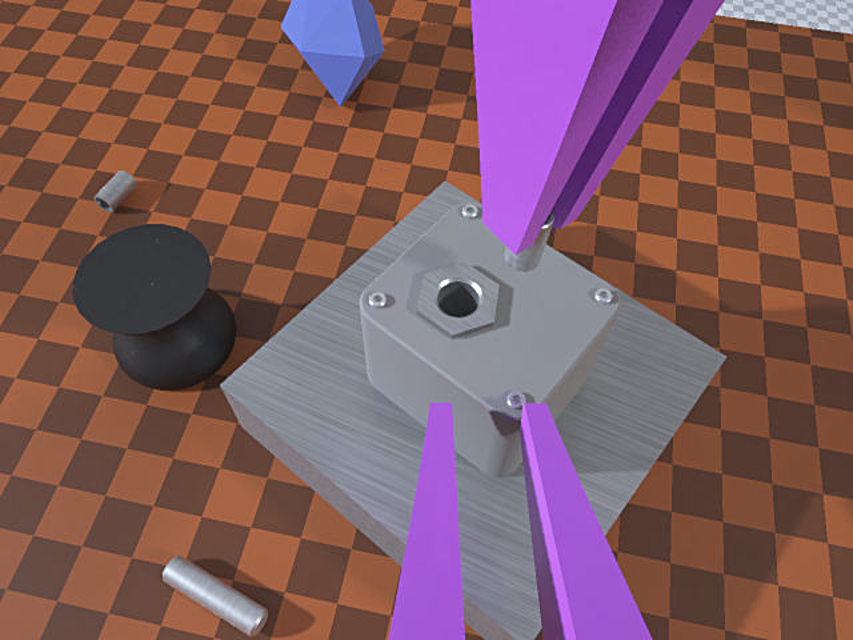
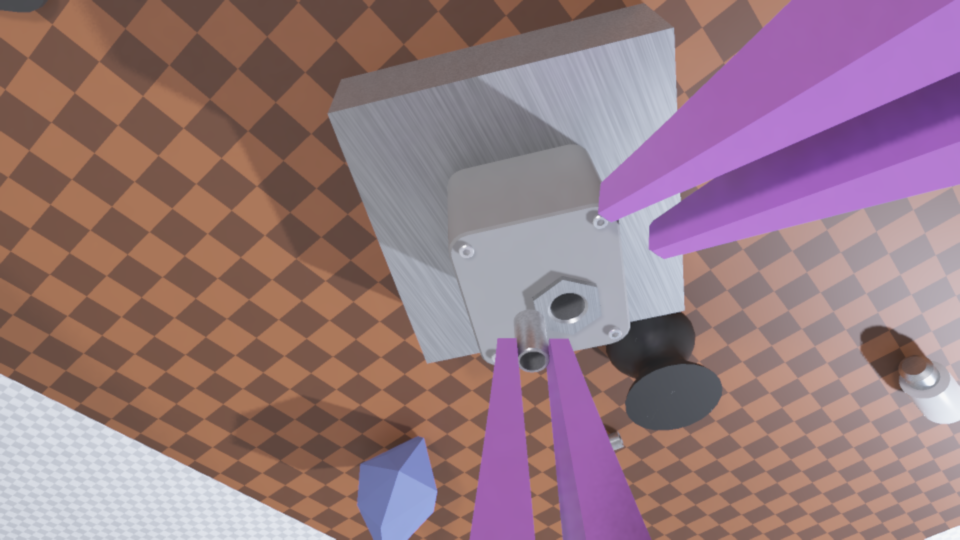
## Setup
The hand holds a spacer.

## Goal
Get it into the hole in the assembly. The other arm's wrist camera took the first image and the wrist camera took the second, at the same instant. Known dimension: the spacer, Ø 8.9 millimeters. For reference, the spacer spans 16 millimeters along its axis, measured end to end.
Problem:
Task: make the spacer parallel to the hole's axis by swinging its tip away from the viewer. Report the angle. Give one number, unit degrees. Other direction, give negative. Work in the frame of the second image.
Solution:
-1
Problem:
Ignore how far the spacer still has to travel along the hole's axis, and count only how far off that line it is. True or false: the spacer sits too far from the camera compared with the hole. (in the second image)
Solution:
False
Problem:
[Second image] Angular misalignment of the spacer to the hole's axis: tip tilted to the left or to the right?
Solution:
right
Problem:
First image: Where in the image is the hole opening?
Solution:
[458, 297]
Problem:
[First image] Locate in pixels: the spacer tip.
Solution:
[522, 257]
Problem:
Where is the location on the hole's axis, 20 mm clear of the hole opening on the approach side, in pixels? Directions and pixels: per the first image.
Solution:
[463, 249]
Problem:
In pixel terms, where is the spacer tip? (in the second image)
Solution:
[529, 321]
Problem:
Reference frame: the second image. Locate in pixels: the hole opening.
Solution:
[568, 308]
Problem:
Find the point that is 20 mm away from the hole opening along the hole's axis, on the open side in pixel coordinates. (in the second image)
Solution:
[580, 353]
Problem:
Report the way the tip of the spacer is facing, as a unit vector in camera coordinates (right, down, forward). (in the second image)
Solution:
[0.00, -0.58, 0.81]
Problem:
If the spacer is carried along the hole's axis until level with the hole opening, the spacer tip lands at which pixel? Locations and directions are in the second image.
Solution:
[524, 293]
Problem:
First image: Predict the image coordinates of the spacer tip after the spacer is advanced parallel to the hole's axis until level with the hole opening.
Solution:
[515, 286]
